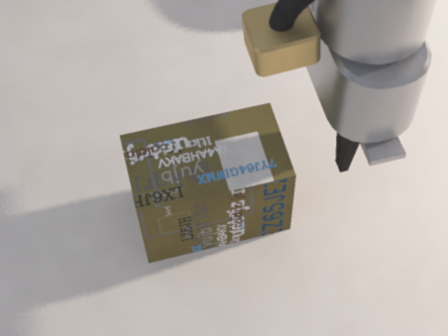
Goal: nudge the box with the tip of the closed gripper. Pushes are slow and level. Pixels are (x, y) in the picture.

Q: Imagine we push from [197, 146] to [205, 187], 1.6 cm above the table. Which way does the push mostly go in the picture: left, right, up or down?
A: down

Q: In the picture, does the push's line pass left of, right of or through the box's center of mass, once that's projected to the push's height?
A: Through it

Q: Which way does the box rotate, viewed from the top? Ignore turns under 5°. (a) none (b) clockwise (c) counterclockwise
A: a
